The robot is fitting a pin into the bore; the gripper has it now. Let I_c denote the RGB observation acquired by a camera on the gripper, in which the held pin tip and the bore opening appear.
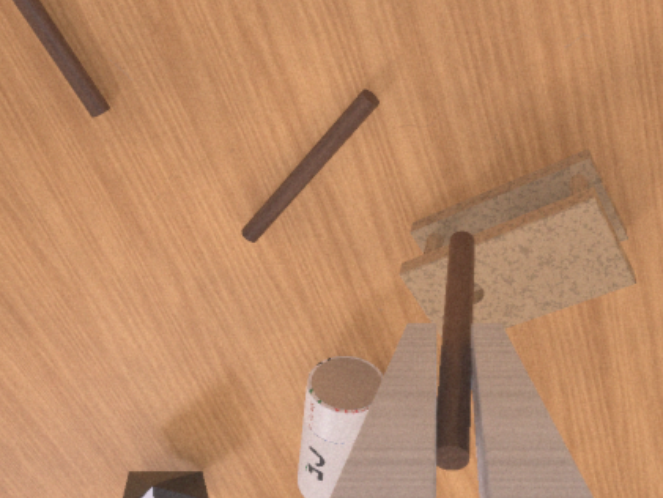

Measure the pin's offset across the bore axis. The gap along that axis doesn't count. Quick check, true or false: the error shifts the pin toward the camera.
True

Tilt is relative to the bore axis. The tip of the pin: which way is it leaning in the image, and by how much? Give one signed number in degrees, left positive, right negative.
3.1°

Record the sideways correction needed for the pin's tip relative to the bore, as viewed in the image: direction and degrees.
Right, 3.1°

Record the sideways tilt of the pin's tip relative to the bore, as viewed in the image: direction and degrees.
Left, 3.1°

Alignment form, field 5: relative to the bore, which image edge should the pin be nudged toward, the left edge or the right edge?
Right edge

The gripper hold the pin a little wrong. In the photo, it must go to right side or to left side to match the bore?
Right side
